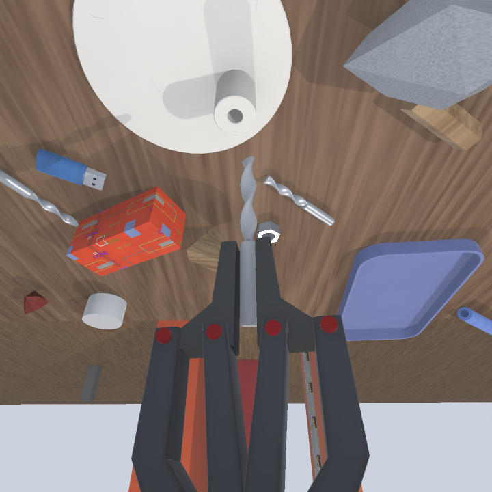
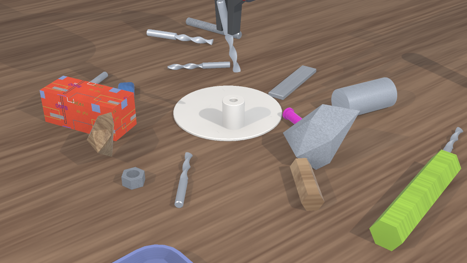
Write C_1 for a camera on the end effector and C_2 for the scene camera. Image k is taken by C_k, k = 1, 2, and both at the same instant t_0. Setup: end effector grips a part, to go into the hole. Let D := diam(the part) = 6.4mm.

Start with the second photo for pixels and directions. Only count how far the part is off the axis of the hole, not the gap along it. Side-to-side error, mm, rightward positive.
2.8 mm
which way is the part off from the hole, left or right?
right
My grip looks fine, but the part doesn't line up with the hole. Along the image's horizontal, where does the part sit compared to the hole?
To the right of it.
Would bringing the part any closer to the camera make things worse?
Yes
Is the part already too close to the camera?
Yes
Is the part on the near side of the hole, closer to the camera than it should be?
Yes
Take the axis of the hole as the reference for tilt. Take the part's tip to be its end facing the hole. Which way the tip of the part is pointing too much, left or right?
It points too much to the right.
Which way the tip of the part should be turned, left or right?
It should be turned to the left.
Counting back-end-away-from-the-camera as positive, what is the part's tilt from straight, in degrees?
-9 degrees
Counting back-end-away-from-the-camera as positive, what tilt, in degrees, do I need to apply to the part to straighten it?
9 degrees
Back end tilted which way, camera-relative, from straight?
Toward the camera.
